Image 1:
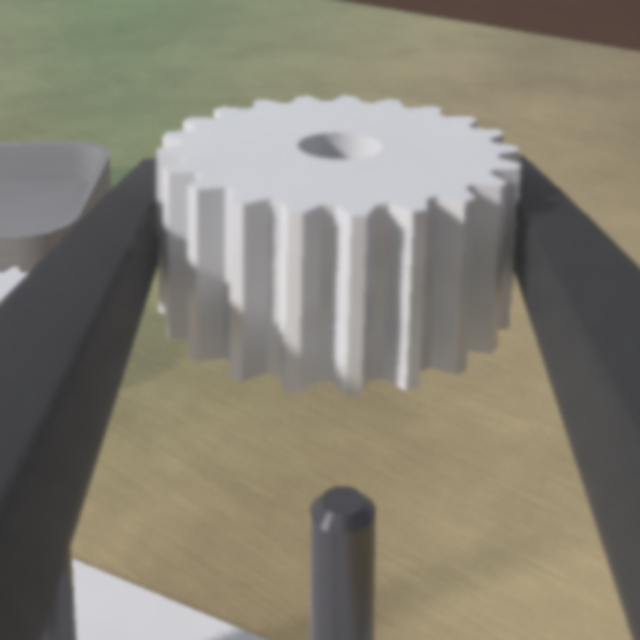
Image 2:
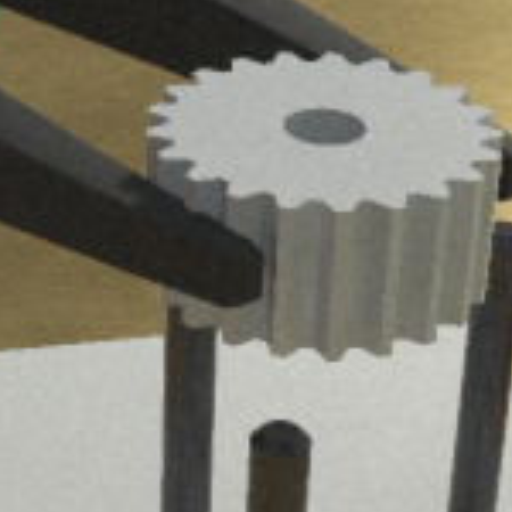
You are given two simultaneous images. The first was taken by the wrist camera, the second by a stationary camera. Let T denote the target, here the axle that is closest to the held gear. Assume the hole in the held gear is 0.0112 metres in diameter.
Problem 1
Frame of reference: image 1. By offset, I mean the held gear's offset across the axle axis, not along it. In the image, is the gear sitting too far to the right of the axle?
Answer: No

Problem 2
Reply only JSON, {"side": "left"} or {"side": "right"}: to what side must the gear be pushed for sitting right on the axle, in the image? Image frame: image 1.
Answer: {"side": "right"}

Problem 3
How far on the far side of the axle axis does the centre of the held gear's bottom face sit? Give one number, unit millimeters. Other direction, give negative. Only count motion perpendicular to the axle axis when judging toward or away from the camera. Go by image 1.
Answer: 4

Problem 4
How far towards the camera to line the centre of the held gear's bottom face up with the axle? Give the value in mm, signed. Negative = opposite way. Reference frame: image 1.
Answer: 4

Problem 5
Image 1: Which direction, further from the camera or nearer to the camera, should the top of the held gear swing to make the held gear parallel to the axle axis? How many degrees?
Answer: 1 degree nearer

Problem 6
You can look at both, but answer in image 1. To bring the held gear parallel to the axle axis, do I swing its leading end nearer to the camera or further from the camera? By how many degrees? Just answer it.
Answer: 1 degree further

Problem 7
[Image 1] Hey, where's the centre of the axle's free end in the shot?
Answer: (343,500)

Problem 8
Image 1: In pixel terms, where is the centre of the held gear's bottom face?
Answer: (335,298)

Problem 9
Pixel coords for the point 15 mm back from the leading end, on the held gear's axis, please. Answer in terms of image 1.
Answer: (338,194)

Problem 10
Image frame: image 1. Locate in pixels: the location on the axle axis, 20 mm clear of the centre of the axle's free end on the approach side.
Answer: (343,370)

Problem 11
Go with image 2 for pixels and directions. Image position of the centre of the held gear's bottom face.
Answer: (315,268)

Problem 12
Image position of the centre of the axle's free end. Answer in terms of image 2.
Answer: (281,430)

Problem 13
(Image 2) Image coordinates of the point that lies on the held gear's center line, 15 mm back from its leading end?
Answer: (321,172)

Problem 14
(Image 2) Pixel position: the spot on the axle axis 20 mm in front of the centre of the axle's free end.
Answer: (287,312)

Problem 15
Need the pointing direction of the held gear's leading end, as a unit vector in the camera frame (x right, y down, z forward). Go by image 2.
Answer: [-0.04, 0.84, 0.54]

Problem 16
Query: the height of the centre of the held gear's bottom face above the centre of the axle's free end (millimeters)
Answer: 28

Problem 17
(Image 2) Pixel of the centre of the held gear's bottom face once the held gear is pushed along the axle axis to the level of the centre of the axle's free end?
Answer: (304,439)

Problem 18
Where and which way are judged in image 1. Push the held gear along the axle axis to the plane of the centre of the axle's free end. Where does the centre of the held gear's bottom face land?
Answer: (335,481)

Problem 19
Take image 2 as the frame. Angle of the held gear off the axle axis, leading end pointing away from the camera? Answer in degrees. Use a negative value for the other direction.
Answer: 2

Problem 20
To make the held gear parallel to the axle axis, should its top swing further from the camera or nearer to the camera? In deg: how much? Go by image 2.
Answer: 2 degrees further
